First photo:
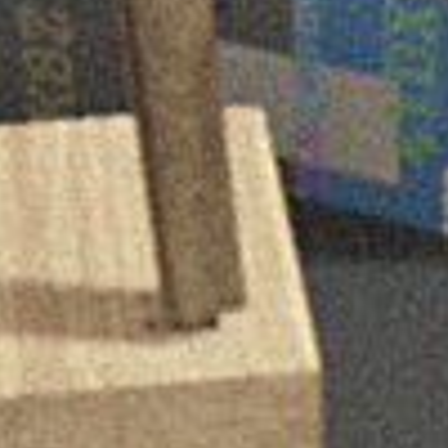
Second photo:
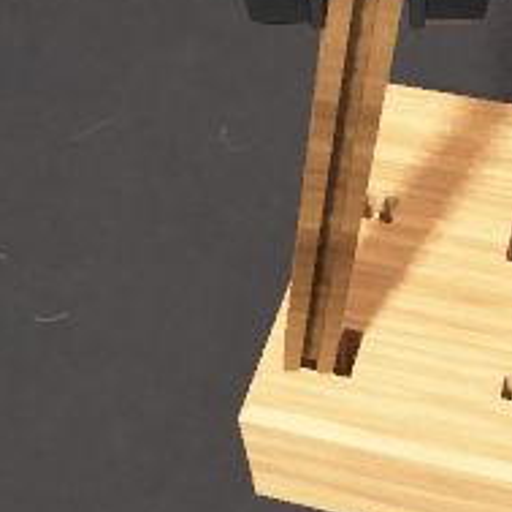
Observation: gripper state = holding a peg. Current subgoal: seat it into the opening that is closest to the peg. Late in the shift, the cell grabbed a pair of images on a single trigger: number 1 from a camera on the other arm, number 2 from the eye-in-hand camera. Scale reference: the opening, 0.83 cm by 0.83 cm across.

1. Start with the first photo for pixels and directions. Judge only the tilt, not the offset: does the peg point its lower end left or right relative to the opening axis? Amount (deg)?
4° right

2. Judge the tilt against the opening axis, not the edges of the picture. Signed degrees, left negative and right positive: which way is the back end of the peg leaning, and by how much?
-4°

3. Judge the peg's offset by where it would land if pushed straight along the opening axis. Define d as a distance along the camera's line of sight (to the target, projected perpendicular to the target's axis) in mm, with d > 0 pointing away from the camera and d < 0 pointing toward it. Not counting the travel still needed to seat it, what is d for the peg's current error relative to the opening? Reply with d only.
-2.5

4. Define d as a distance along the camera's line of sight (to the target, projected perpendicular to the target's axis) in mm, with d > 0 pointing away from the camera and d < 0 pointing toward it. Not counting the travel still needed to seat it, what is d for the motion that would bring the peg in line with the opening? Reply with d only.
2.5

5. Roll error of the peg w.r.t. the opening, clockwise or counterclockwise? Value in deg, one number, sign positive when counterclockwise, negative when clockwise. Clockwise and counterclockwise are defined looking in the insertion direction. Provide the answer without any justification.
15

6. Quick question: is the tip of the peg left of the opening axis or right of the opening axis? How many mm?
2.8 mm right

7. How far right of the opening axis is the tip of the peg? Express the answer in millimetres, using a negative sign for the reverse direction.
2.8

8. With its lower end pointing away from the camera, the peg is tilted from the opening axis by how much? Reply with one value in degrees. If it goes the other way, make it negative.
-8

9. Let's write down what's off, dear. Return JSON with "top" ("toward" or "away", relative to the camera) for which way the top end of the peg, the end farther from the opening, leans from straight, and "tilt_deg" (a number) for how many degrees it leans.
{"top": "away", "tilt_deg": 8}
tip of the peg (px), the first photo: [204, 304]
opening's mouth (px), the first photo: [177, 308]
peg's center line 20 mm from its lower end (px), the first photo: [179, 127]
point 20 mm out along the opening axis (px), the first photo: [168, 145]
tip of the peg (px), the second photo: [308, 352]
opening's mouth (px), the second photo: [331, 349]
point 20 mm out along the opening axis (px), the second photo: [322, 271]
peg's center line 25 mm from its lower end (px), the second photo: [324, 247]
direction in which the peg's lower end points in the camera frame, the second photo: [-0.14, 0.67, 0.73]
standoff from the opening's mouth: 2.1 mm
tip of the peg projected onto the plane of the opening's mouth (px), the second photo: [309, 359]
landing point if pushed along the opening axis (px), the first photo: [204, 320]

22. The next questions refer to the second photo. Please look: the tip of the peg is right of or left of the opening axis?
left

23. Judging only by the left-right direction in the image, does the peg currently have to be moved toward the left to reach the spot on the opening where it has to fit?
No
